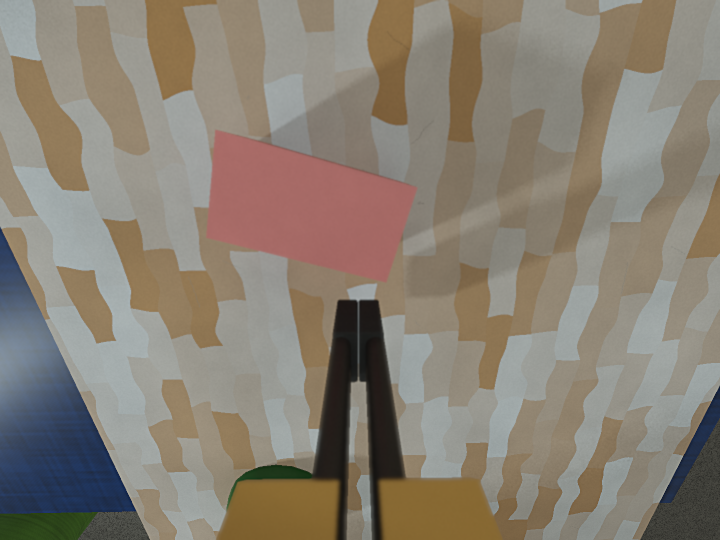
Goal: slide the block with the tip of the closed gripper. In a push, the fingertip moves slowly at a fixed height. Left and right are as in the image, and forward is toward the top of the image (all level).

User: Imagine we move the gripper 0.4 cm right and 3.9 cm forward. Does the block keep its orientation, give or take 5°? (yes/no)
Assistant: no

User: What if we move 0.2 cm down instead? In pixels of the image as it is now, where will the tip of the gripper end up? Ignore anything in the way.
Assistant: (358, 318)

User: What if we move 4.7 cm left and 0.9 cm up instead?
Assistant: (230, 334)

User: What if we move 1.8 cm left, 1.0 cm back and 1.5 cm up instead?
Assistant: (309, 367)
